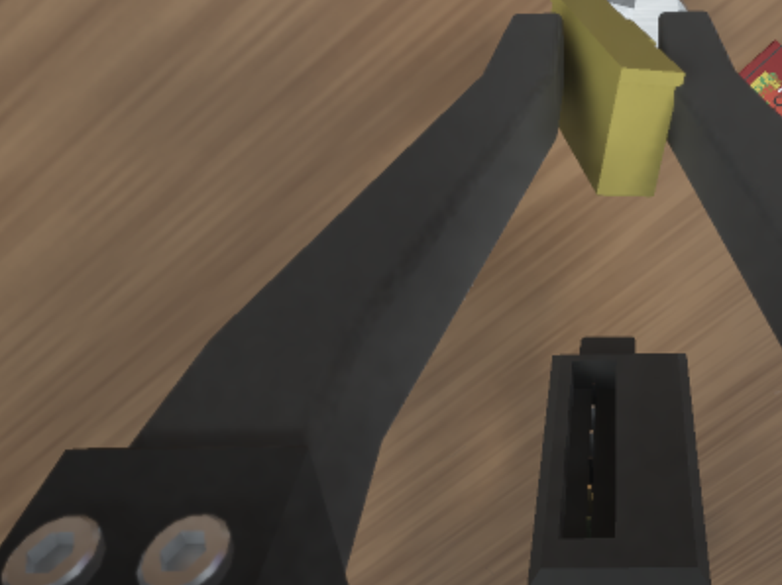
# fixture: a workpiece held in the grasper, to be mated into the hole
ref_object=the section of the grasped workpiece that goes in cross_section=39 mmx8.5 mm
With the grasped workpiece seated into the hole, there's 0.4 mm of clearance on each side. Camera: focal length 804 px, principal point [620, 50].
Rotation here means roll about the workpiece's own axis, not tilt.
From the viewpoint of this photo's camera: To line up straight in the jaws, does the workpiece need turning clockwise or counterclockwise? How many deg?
18 deg clockwise
